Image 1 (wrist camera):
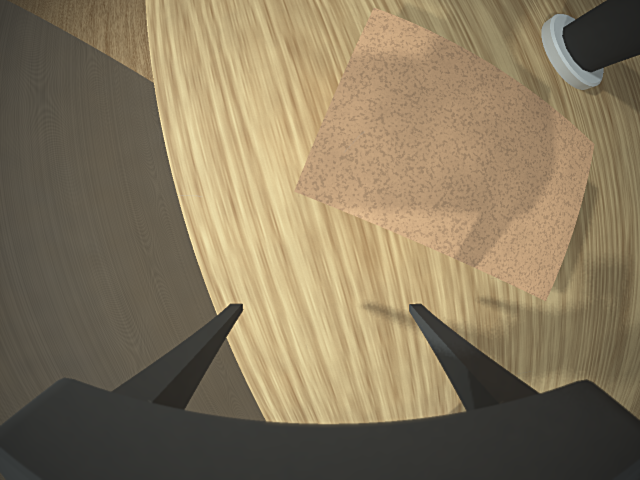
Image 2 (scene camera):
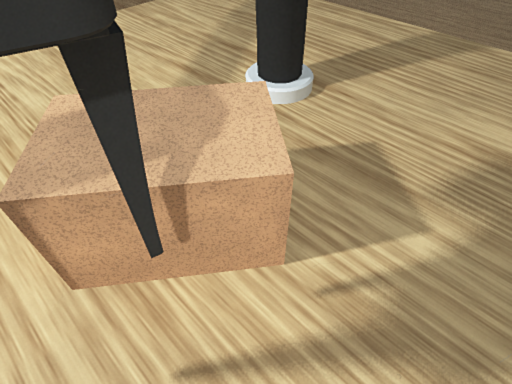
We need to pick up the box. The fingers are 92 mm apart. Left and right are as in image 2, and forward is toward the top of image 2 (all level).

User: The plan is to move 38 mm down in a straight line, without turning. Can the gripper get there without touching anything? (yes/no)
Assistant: yes
